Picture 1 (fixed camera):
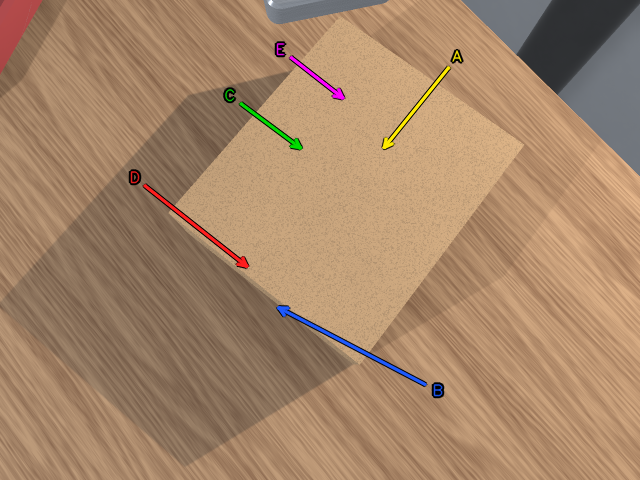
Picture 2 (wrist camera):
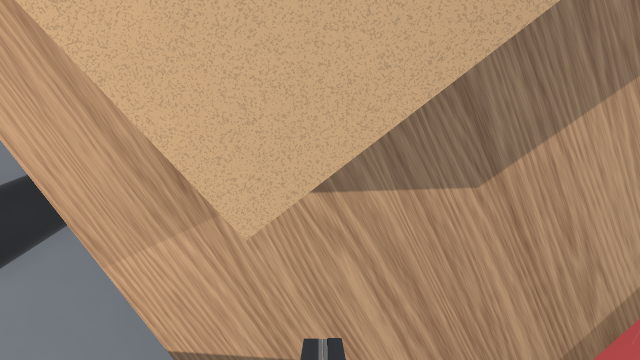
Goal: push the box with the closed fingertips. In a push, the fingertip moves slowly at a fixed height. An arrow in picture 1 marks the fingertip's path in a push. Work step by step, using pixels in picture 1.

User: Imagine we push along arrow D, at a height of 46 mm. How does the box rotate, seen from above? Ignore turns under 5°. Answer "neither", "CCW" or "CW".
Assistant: Center of mass: (346, 191)
Path: (145, 185) to (246, 266)
Looking along the push, its line passes 88 mm right of the center of mass.
Pushing on the right turns it counterclockwise.
Answer: CCW
